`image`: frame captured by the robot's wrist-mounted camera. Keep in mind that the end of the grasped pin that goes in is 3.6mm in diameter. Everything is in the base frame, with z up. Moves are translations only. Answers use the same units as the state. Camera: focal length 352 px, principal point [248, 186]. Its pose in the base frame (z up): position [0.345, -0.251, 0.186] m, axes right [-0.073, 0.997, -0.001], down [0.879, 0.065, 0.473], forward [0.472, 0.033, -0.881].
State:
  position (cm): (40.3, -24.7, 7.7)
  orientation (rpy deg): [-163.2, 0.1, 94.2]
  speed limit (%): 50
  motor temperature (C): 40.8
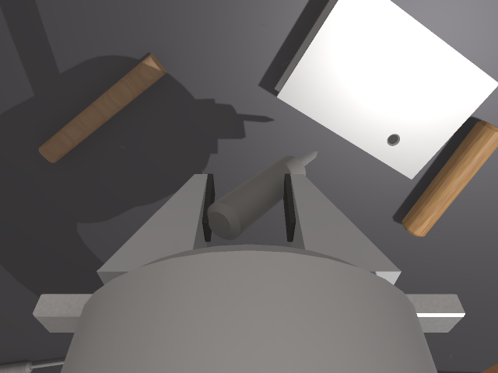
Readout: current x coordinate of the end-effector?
40.3 cm
